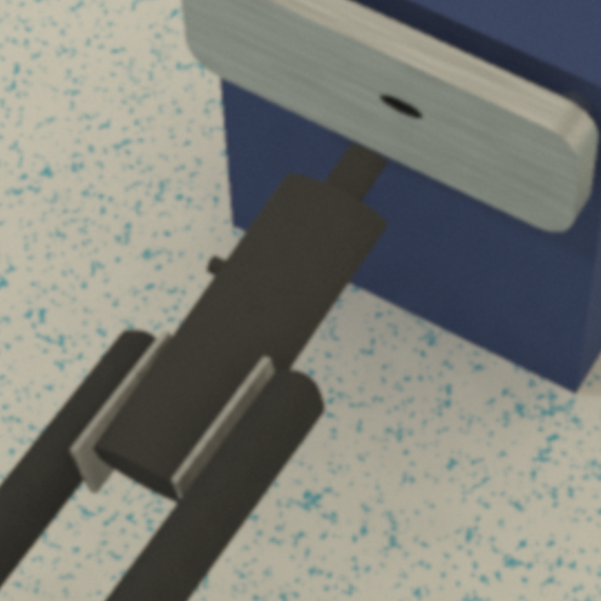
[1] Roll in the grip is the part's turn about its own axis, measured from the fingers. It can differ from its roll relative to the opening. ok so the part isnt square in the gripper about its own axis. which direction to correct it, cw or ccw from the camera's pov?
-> ccw
